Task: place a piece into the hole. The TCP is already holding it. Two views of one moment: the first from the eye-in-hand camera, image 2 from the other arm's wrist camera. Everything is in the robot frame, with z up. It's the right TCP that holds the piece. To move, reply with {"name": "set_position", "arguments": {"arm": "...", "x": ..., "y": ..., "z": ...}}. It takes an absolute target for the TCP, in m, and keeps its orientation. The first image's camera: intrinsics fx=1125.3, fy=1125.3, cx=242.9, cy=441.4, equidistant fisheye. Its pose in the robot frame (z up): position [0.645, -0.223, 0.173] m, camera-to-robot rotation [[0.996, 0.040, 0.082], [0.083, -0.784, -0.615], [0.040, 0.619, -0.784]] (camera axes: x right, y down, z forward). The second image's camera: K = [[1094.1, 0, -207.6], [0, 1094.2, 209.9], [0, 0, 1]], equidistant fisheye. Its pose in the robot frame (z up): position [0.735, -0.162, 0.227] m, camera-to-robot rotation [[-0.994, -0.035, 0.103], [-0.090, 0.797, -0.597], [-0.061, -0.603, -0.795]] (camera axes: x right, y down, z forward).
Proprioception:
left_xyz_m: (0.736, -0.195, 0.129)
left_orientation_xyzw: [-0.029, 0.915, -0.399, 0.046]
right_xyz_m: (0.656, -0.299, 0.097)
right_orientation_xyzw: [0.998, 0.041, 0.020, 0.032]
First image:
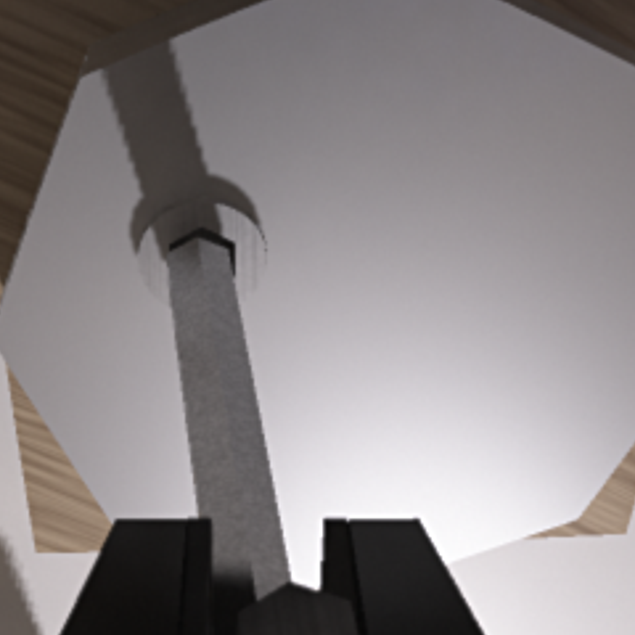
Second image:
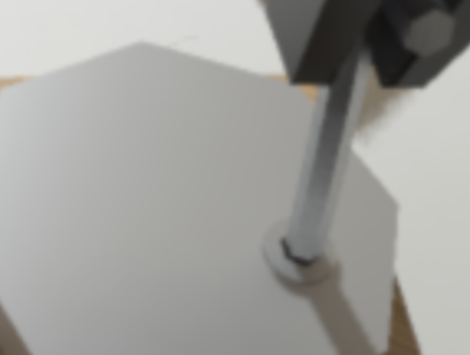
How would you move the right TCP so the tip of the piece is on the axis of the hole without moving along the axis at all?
{"name": "set_position", "arguments": {"arm": "right", "x": 0.657, "y": -0.299, "z": 0.097}}
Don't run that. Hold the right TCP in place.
{"name": "set_position", "arguments": {"arm": "right", "x": 0.656, "y": -0.299, "z": 0.097}}
